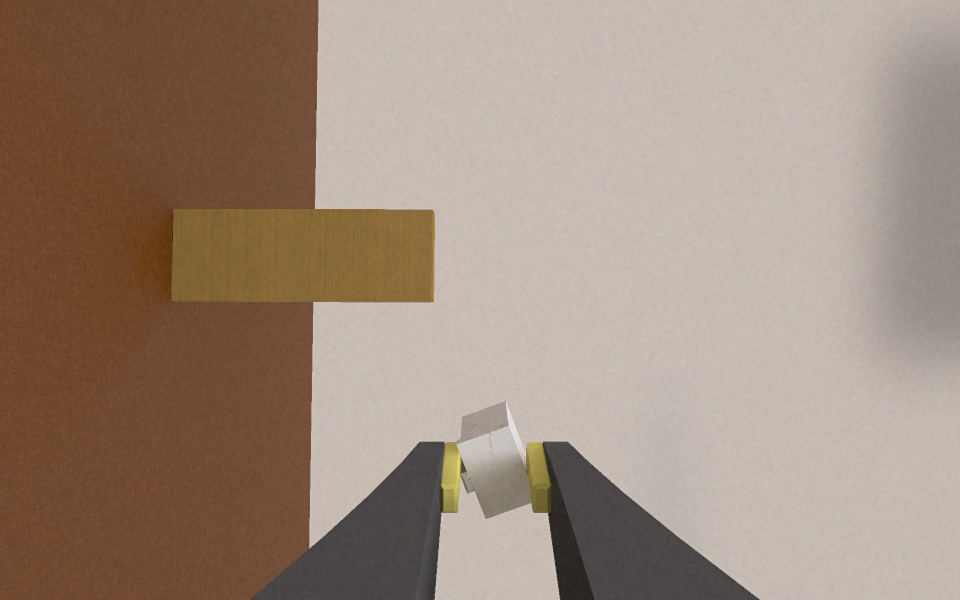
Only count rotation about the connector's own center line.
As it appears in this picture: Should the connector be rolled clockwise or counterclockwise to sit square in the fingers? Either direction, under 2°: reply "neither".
Clockwise
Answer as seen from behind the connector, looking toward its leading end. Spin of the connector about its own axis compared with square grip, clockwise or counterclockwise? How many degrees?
Counterclockwise, 20°
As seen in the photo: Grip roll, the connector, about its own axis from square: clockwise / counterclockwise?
Counterclockwise
